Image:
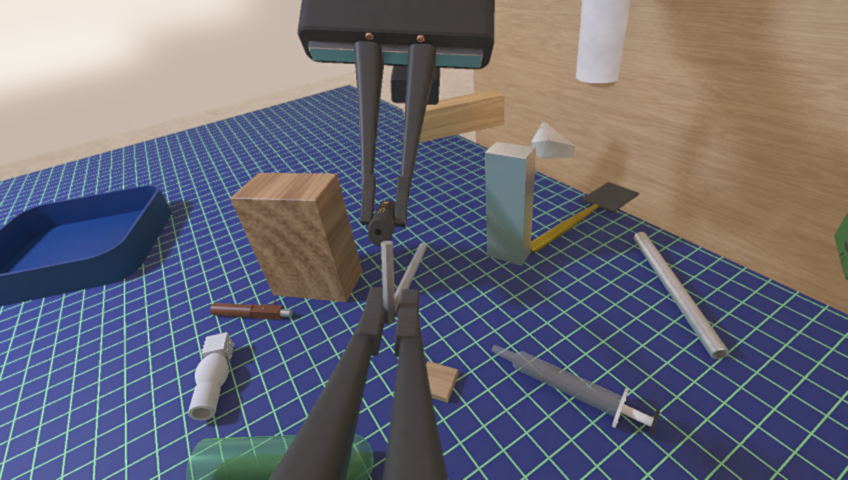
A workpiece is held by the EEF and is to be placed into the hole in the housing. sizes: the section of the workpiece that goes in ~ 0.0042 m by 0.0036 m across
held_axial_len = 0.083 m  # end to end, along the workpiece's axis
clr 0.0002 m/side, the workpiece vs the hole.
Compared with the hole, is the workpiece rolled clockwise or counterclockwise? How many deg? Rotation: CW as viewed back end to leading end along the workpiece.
Unclear from this view: somewhere between 12.0° clockwise and 22.0° counterclockwise. A closer look or another angle would help.
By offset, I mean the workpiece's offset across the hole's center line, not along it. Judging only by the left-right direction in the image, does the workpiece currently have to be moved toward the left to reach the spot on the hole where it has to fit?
Yes
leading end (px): (423, 246)
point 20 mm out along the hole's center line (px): (373, 243)
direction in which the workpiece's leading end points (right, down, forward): [0.16, -0.30, 0.94]
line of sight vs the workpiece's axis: 20.5°
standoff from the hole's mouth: 16 mm
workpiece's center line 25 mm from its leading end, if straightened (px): (421, 263)
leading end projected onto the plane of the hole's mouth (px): (423, 237)
